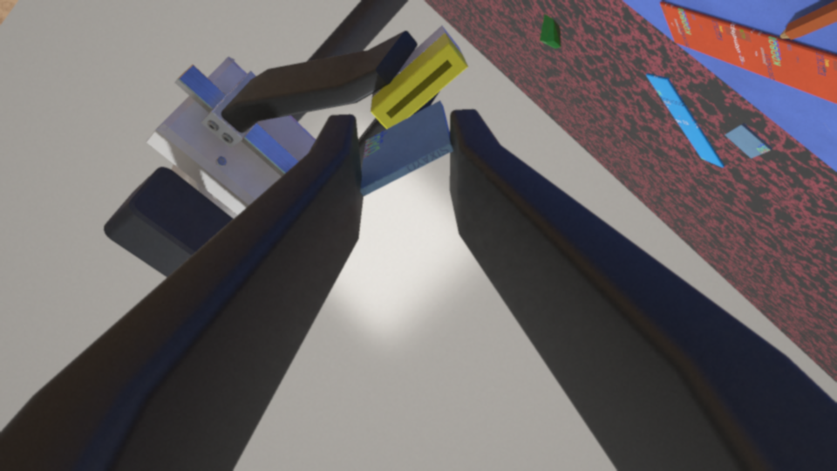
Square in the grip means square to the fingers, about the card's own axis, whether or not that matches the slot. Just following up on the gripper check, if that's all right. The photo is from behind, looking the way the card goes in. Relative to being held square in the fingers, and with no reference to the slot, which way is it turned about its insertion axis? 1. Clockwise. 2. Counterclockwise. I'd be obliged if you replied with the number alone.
2

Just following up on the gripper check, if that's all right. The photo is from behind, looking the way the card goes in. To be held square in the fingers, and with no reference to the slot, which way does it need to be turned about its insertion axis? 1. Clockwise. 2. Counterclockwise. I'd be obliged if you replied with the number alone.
1

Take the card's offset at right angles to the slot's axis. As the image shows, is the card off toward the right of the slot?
No

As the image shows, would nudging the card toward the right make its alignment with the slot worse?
No

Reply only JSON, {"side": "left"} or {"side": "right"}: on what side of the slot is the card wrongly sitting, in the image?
{"side": "left"}

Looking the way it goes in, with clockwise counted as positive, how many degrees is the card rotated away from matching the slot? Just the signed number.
+12

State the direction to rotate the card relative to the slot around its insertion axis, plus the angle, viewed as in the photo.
counterclockwise, 12°

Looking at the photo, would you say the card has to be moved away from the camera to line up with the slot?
No

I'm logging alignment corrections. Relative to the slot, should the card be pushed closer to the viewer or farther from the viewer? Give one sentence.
It should be pushed closer to the viewer.
